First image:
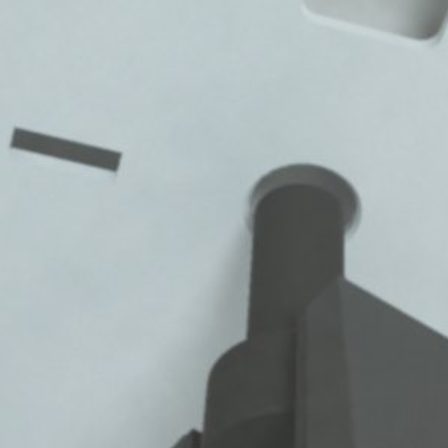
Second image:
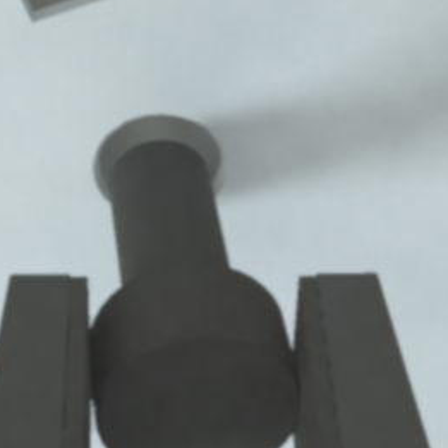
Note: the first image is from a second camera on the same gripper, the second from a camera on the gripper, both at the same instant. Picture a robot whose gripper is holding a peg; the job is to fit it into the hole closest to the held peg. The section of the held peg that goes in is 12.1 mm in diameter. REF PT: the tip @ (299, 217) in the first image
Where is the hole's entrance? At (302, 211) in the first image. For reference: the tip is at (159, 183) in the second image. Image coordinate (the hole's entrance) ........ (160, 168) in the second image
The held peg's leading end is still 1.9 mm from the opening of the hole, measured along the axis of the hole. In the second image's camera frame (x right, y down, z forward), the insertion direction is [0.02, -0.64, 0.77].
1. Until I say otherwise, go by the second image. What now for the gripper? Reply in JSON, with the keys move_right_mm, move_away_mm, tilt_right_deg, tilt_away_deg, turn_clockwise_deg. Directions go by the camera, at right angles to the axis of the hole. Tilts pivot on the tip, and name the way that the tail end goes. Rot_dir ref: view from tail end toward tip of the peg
{"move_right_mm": 0.2, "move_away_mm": -0.7, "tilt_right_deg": -5, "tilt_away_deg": 3, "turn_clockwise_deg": 0}
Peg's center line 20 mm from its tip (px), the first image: (296, 331)
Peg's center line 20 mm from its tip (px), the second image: (177, 287)
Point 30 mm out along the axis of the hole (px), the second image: (164, 342)
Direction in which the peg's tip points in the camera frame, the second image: [-0.07, -0.60, 0.80]
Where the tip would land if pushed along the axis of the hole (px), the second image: (159, 173)
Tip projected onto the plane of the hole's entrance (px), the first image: (299, 208)

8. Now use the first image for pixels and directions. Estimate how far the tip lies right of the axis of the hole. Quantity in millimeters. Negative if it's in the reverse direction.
-0.5
